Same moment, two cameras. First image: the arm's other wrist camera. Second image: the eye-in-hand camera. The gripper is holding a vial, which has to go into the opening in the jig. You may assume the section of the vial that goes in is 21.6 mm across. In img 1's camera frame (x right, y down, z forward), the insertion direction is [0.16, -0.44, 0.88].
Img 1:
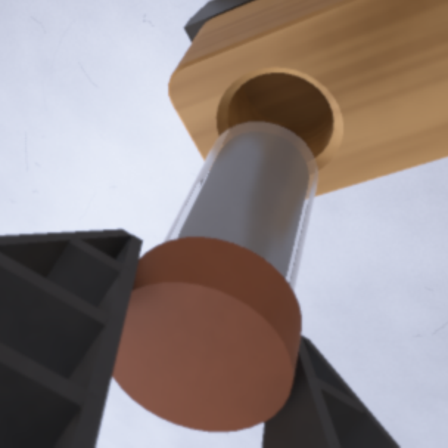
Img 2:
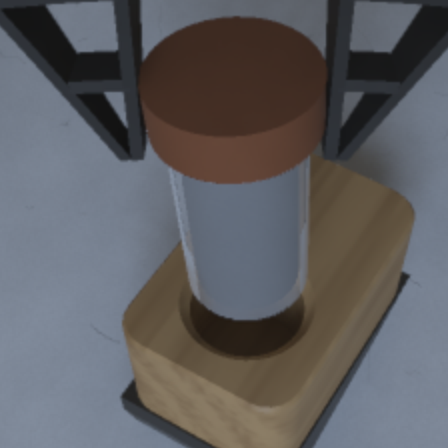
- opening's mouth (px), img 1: [278, 126]
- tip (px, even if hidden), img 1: [263, 169]
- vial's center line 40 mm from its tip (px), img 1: [210, 316]
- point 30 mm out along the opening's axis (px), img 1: [256, 212]
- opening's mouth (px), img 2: [247, 301]
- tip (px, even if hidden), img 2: [248, 273]
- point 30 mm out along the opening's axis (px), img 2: [247, 202]
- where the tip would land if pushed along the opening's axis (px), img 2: [248, 312]
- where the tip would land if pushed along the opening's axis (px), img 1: [272, 135]
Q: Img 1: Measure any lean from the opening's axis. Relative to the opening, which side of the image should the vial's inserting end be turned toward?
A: Left
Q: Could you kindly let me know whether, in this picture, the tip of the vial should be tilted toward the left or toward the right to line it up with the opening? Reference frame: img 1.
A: The tip should be tilted toward the left.
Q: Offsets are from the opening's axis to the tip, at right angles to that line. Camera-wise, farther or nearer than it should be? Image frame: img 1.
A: Farther
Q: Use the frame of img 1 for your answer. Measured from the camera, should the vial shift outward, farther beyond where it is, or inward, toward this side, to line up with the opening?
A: Inward
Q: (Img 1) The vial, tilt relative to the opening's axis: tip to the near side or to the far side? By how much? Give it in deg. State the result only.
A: far side, 0.9°
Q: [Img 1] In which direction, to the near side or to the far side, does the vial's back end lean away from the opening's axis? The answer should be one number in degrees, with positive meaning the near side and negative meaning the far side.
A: 0.9
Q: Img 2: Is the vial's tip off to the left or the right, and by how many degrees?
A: The right, 2.7°
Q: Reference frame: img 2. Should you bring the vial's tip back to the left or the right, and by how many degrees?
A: The left, 2.7°
